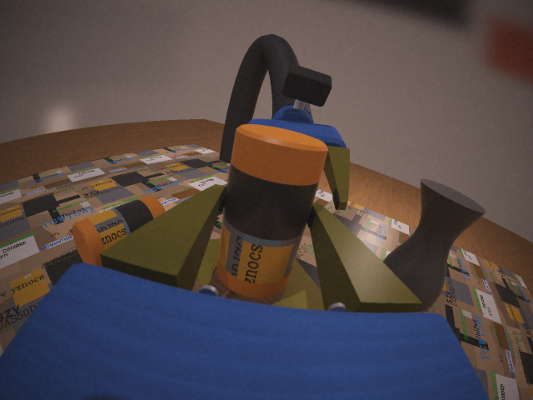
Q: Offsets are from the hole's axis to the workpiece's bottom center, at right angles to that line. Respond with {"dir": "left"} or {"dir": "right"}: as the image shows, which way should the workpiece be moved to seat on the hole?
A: {"dir": "left"}
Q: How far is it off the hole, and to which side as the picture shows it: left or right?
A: 2 mm to the right
